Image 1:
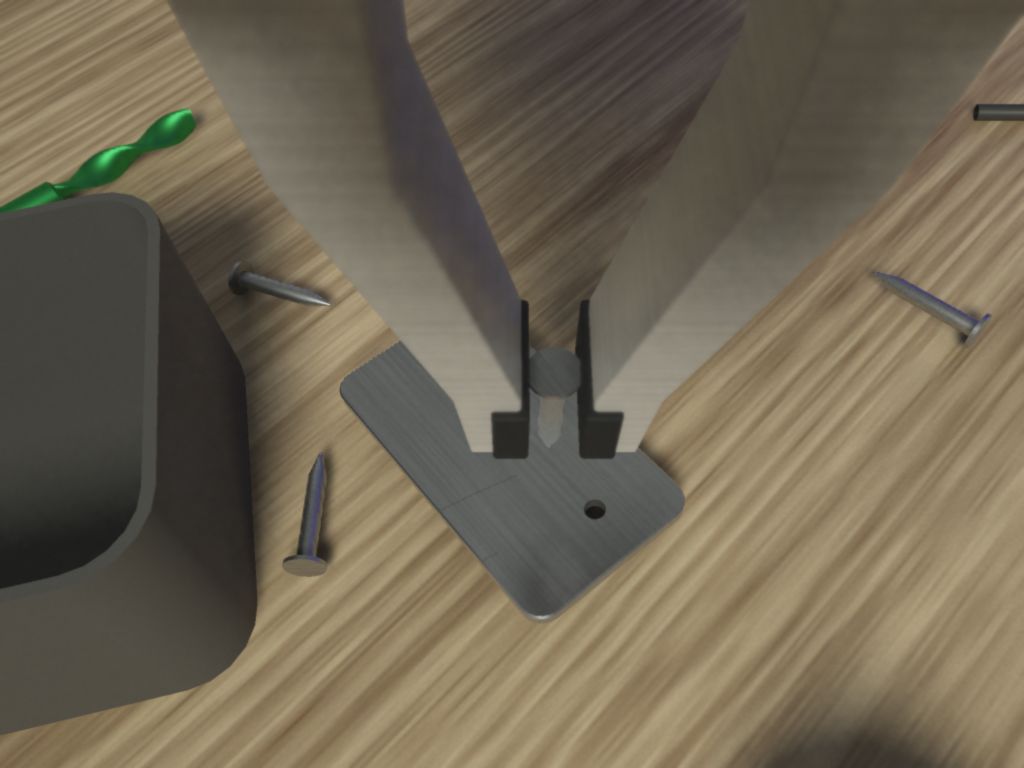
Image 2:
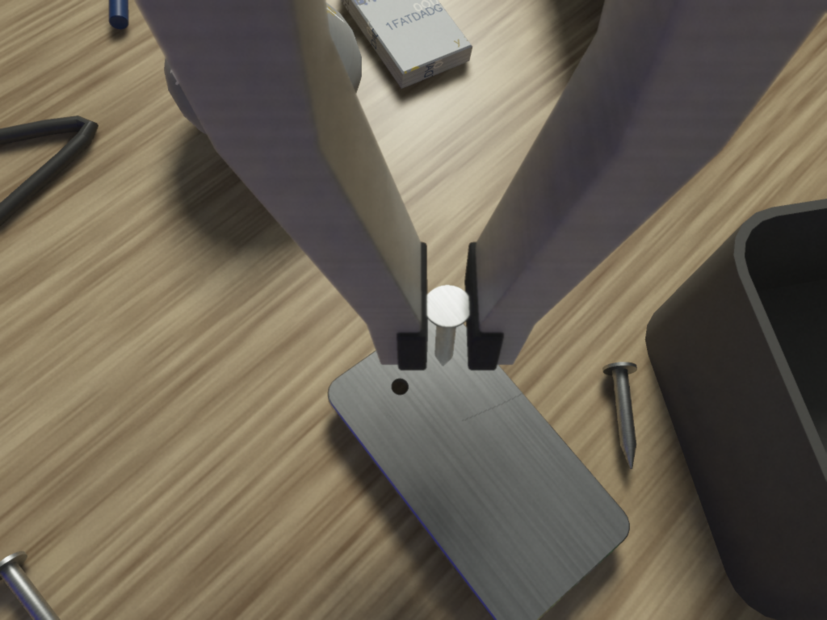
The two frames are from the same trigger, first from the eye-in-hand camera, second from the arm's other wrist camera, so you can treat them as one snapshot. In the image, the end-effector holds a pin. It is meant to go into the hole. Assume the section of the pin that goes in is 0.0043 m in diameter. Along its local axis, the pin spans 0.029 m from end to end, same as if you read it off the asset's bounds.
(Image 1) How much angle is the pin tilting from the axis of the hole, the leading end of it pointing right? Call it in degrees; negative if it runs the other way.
-5

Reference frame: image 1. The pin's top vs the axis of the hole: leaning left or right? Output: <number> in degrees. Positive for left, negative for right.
-5

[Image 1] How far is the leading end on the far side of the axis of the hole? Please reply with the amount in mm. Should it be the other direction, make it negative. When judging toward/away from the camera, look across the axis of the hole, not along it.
1.9

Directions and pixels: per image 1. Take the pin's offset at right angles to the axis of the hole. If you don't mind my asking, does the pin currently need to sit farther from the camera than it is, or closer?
closer

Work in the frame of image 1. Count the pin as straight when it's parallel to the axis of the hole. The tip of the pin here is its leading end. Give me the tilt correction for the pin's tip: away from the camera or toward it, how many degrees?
Toward the camera, 6°

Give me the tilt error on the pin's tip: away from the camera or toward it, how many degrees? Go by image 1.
Away from the camera, 6°

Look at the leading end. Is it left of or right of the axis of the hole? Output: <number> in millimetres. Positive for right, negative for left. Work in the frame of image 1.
-8.6
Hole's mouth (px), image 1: (594, 509)
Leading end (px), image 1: (548, 446)
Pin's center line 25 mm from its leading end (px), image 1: (553, 383)
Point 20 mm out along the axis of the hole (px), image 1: (594, 462)
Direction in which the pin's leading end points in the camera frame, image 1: [0.00, 0.48, 0.87]
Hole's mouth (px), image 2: (399, 386)
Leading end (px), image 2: (442, 365)
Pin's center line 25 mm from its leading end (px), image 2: (447, 314)
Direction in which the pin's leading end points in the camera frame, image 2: [0.00, 0.48, 0.87]
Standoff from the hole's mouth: 23.9 mm
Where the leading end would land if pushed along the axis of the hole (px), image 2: (432, 393)
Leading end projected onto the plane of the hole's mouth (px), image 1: (553, 503)
